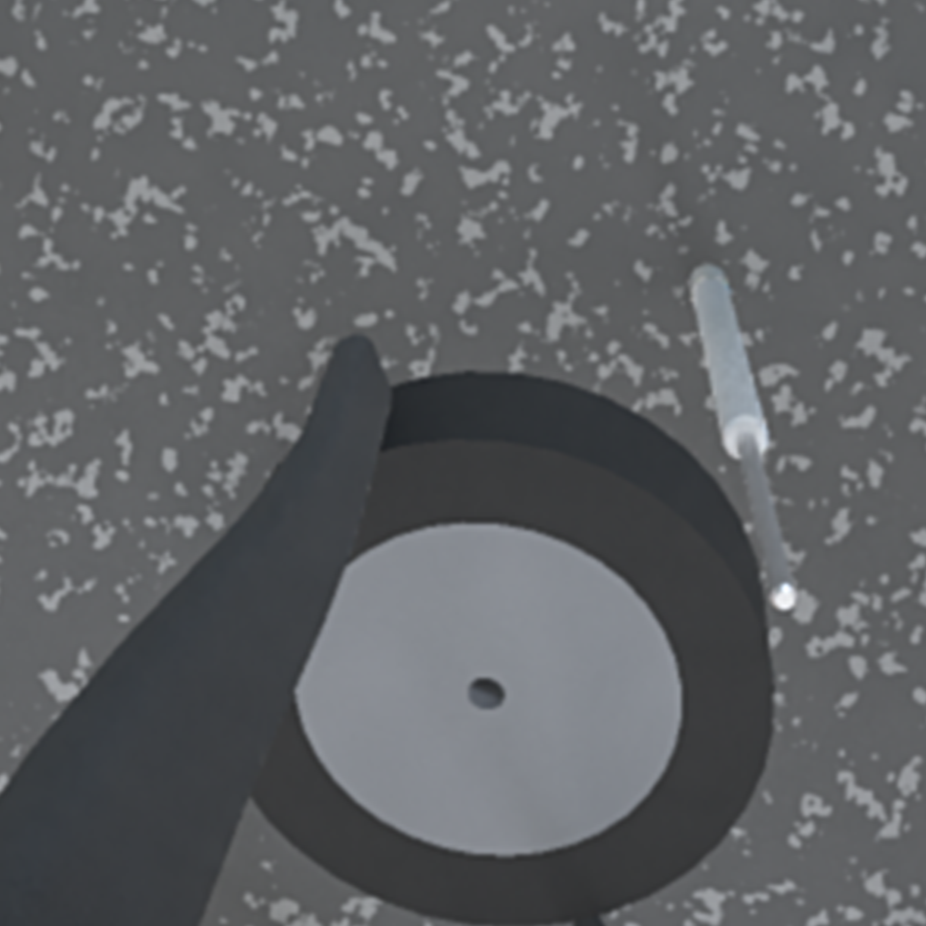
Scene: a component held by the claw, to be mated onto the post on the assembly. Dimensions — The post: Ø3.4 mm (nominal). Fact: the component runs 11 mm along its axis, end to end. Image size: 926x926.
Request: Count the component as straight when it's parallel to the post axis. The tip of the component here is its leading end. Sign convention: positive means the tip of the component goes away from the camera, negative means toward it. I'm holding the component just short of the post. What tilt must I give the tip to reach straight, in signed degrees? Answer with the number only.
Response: 7.6
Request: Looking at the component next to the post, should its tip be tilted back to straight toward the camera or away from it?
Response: Its tip should be tilted back away from the camera.
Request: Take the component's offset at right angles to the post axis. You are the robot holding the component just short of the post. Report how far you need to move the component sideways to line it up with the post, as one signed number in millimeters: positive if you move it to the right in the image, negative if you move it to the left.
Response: +32.6 mm
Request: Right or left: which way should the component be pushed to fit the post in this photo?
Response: It should be pushed to the right.
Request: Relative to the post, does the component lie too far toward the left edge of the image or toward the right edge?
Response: It lies too far toward the left edge.
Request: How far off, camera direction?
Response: 25.9 mm too close to the camera.
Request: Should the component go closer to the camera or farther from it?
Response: Farther
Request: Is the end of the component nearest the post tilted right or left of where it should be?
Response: right
